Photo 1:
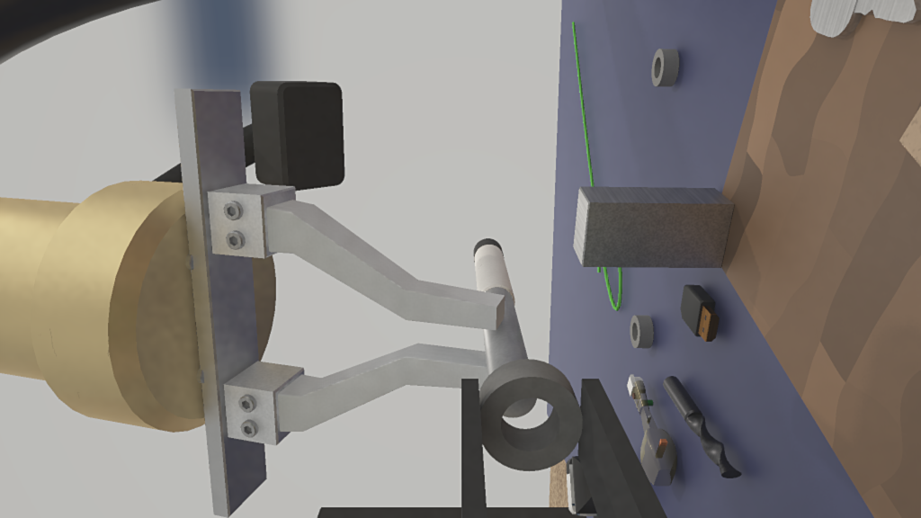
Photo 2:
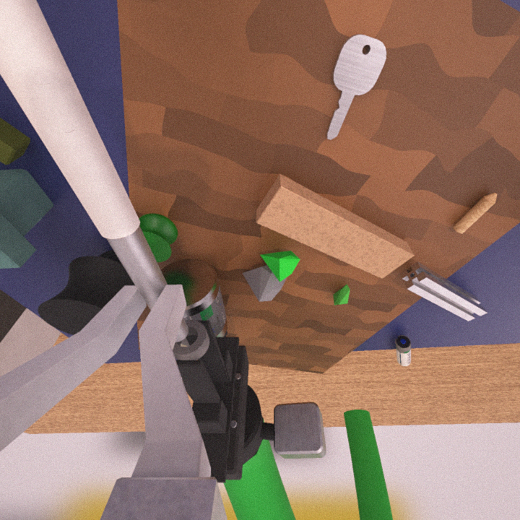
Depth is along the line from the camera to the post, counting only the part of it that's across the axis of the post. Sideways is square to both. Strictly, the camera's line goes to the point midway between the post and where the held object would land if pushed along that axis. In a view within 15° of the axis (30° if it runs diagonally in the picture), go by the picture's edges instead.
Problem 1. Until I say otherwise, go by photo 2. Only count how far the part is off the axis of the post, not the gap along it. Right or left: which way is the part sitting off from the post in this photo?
right
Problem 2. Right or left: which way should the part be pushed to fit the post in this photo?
It should be pushed to the left.
